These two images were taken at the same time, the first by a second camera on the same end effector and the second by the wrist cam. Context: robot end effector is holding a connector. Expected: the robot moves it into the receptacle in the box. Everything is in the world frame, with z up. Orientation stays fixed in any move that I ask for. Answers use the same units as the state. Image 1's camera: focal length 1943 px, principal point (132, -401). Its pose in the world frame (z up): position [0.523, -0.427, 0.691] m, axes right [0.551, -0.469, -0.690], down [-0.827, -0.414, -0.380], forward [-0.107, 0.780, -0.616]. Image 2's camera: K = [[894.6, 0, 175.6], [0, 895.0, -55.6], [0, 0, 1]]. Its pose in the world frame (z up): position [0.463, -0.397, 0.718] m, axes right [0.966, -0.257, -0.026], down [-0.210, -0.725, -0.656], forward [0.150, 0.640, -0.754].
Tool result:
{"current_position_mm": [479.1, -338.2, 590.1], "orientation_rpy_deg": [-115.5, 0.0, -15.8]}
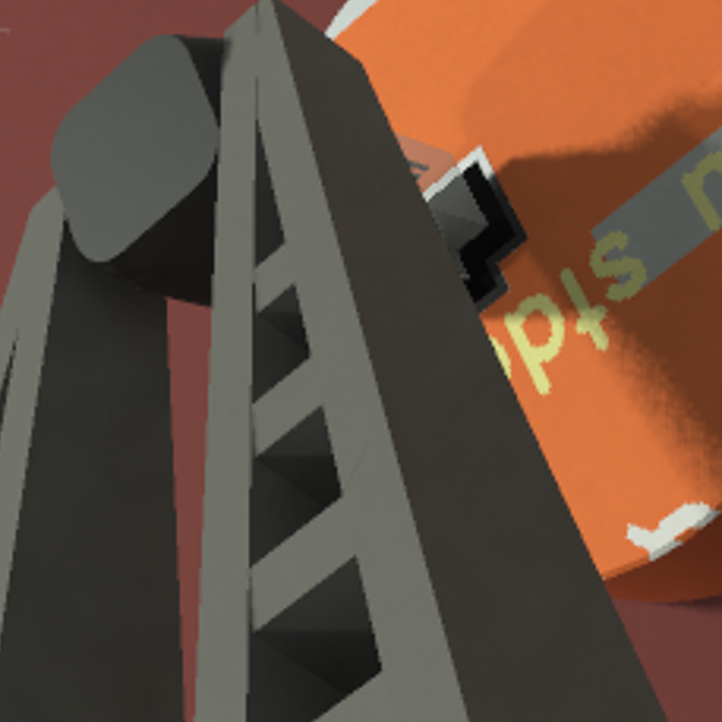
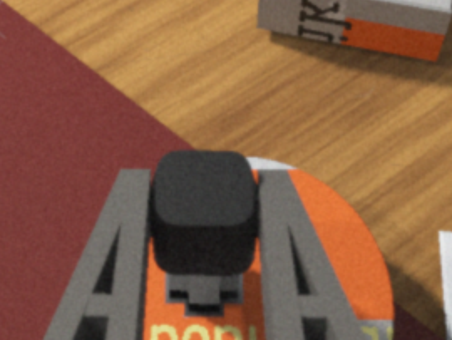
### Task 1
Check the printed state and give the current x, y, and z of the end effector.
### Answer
[479.1, -338.2, 590.1]

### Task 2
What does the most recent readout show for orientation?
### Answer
[-115.5, 0.0, -15.8]
